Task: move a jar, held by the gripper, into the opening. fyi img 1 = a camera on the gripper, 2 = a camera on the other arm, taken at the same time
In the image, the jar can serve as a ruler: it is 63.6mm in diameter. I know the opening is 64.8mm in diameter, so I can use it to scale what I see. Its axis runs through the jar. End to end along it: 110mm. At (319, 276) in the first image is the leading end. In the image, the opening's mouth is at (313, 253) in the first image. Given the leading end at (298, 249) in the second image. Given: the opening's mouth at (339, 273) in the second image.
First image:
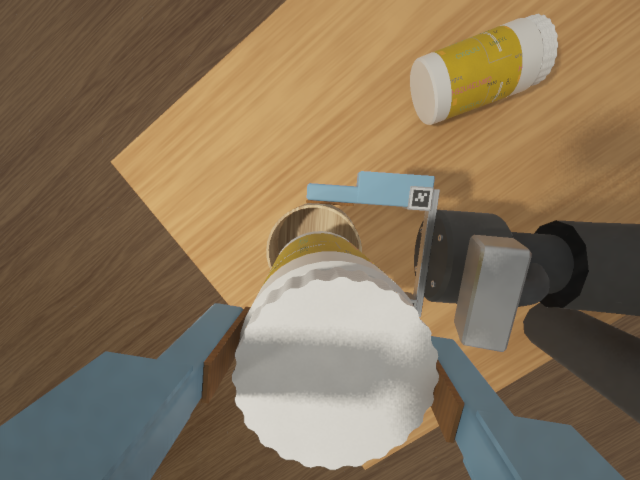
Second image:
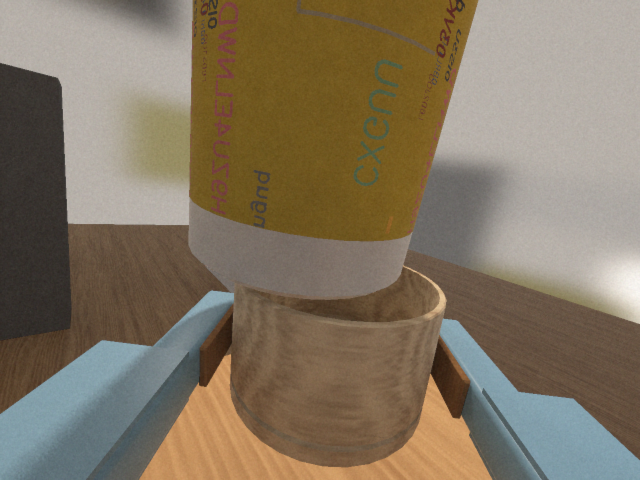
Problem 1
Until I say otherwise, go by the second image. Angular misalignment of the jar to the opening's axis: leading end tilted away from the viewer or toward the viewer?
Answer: Away
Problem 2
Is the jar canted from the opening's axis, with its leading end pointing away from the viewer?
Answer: Yes
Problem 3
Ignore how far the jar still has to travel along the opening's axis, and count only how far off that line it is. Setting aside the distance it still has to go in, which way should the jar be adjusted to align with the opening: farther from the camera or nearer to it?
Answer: Farther
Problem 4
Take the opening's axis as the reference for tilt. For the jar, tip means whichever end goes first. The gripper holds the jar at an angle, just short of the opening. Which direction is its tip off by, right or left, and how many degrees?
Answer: Left, 3 degrees
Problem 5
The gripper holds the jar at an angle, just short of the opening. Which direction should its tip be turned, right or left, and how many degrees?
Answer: Right, 3 degrees
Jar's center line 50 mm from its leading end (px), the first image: (324, 302)
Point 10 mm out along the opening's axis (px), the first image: (312, 256)
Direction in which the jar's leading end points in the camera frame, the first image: [-0.05, -0.14, 0.99]
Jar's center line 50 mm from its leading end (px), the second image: (325, 72)
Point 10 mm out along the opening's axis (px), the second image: (343, 245)
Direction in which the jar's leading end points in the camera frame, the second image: [-0.16, 0.94, 0.31]
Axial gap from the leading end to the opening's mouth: 8.2 mm
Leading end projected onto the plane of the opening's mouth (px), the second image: (296, 273)
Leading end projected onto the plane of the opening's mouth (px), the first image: (320, 273)
